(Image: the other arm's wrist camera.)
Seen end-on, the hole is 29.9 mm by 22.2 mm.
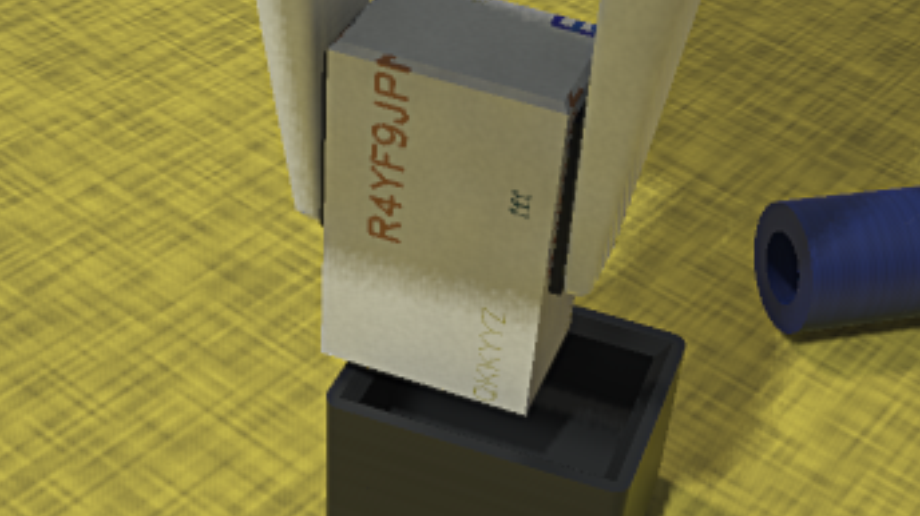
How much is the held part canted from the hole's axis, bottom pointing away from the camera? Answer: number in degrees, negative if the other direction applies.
-1
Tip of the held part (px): (447,343)
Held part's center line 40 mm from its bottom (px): (475,49)
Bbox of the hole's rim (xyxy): [358, 281, 656, 467]
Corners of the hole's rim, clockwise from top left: (428,281), (656,346), (605,467), (358,392)
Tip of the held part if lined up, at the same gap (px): (512,359)

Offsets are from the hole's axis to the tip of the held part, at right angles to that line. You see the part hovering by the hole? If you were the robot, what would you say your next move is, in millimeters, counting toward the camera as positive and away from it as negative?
+1.7 mm

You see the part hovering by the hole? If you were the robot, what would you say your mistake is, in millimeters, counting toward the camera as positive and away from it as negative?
-1.7 mm
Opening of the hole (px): (511,368)
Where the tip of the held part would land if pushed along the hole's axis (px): (447,352)
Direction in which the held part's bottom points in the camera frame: [-0.10, 0.75, 0.66]
